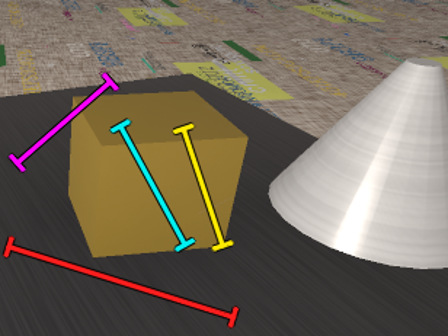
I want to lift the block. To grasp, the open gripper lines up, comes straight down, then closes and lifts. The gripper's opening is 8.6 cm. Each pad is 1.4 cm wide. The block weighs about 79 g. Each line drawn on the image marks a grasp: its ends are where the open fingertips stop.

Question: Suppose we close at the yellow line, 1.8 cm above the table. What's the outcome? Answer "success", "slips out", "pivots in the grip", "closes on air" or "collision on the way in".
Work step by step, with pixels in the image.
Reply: Open fingertips: (222, 245) and (183, 128)
Way in: clear.
The fingers overlap it by 2.5 cm from their tips.
Width at the pads: 4.4 cm
Once gripped, the pads press on it about 5° from head-on.
Weight: about 79 g
Center of mass: (146, 169), 2.1 cm horizontally from the middle of where it's gripped
The pads can hold that.
Answer: success
